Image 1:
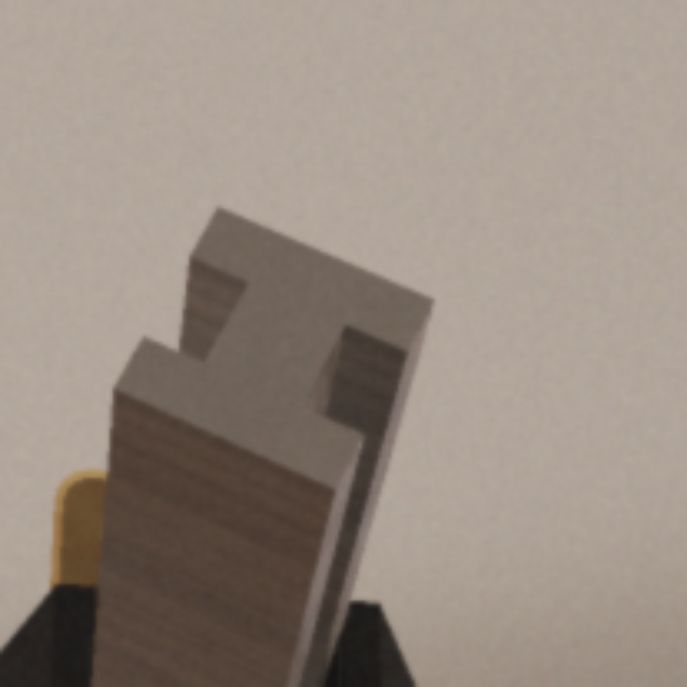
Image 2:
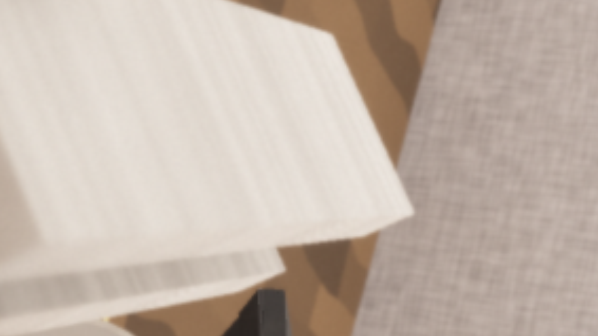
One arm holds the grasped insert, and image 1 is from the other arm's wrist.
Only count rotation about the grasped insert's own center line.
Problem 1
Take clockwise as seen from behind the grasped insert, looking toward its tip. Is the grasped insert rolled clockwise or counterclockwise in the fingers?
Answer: Counterclockwise
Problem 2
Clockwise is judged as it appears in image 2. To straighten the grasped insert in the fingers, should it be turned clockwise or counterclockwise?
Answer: Clockwise
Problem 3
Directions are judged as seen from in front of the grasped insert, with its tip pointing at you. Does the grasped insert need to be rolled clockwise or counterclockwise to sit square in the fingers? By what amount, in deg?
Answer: Counterclockwise, 25°
